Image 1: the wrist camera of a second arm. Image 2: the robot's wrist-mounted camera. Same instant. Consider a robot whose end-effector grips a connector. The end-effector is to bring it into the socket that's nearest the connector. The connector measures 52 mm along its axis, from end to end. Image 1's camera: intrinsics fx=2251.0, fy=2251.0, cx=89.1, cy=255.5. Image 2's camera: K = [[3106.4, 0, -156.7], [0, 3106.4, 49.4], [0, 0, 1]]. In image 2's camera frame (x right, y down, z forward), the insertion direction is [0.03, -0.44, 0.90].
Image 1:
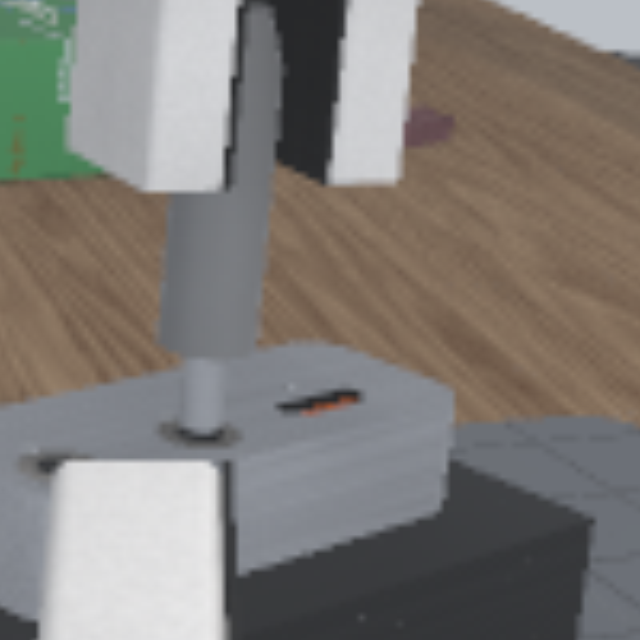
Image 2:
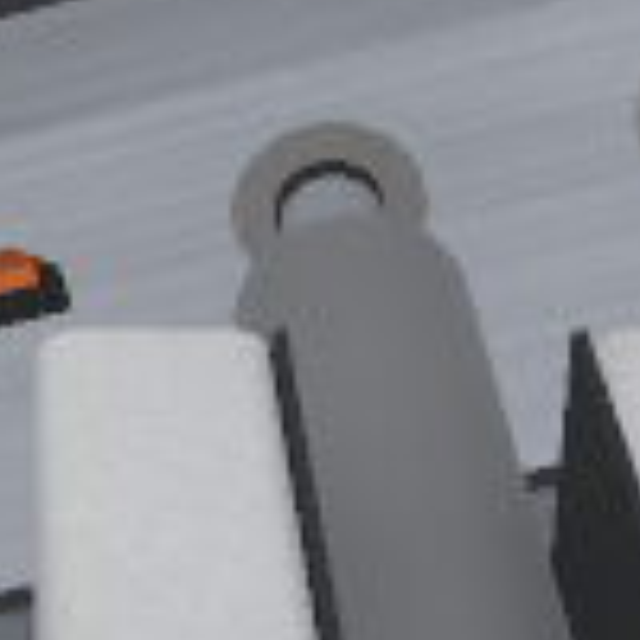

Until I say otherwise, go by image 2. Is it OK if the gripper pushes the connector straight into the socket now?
Yes. It's lined up and straight, so slide it straight in.
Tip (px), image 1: (198, 429)
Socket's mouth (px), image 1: (198, 433)
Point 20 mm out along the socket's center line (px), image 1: (213, 276)
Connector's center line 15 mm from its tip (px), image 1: (209, 312)
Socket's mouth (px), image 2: (329, 208)
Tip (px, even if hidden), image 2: (330, 213)
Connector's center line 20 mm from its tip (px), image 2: (374, 413)
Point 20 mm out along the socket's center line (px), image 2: (372, 407)
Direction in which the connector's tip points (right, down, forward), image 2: [0.03, -0.43, 0.90]
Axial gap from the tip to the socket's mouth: 0.5 mm
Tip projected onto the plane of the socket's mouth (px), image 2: (329, 209)
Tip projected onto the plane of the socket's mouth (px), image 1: (198, 432)
